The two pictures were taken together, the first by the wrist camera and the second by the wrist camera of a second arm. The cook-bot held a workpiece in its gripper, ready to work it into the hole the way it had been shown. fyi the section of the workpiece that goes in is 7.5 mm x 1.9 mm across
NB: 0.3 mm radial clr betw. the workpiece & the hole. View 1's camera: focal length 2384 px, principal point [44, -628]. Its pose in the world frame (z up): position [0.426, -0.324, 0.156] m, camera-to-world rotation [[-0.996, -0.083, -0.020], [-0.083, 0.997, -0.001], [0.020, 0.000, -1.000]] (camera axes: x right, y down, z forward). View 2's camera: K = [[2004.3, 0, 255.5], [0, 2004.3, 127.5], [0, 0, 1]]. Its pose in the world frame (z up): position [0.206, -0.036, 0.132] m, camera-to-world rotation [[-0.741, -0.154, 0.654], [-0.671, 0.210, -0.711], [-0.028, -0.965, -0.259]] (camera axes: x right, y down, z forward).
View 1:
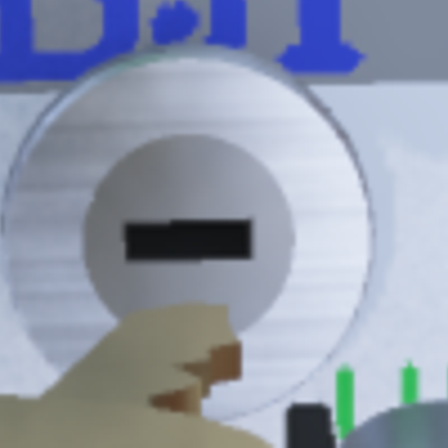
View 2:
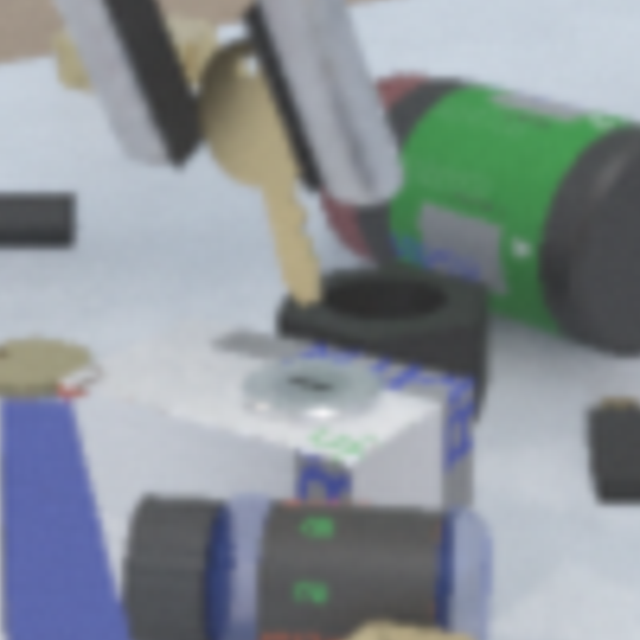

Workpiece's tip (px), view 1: [209, 321]
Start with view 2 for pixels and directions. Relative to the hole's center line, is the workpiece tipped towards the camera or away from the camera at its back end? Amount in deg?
Away, 17°
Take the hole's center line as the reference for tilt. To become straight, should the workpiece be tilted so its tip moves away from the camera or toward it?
It should be tilted so its tip moves away from the camera.
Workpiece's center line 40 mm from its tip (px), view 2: [251, 65]
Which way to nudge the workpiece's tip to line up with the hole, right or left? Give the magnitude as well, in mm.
Left, 0.4 mm
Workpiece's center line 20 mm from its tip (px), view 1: [102, 433]
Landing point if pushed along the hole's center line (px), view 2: [312, 383]
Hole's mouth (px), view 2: [310, 384]
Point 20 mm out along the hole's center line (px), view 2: [307, 270]
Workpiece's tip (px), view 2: [310, 301]
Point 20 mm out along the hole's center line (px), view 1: [217, 373]
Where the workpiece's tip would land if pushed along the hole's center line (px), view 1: [188, 230]
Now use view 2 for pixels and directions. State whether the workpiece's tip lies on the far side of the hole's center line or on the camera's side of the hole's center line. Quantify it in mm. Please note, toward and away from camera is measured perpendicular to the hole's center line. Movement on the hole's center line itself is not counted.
Far side, 0.5 mm
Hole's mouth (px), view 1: [188, 240]
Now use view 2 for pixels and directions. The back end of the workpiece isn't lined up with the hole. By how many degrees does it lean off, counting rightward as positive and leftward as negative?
-13°
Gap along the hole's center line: 14.4 mm
